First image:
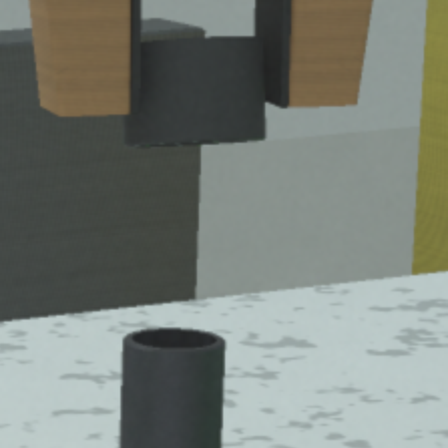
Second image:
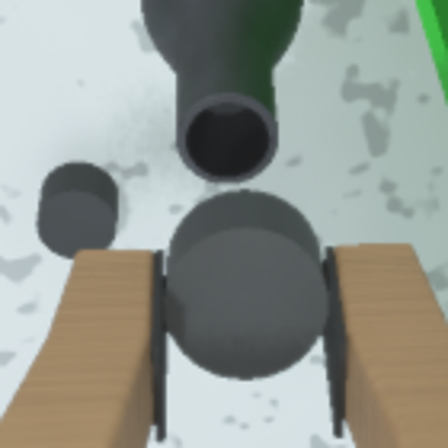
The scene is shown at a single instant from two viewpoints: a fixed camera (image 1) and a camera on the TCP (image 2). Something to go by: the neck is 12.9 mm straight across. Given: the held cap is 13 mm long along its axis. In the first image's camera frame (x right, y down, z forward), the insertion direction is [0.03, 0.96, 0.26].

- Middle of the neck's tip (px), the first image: (174, 339)
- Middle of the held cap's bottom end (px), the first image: (194, 143)
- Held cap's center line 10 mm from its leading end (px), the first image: (191, 63)
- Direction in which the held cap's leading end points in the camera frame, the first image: [0.05, 1.00, 0.06]
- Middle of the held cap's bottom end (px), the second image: (243, 262)
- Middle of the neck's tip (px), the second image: (227, 140)
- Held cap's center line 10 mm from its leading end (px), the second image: (245, 296)
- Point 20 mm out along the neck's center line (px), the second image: (230, 226)
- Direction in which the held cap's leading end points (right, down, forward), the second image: [0.01, -0.45, 0.89]
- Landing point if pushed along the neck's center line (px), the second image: (238, 150)
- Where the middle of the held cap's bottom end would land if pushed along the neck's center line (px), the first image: (187, 341)

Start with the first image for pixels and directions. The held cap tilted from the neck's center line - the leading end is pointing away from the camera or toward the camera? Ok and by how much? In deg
Toward, 11.5°

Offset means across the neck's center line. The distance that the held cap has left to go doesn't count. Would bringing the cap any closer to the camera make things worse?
Yes

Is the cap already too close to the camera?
Yes

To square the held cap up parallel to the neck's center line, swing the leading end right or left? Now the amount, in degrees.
Left, 3.8°

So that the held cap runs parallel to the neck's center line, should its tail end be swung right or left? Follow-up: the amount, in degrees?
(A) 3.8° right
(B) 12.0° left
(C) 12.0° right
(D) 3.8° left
A
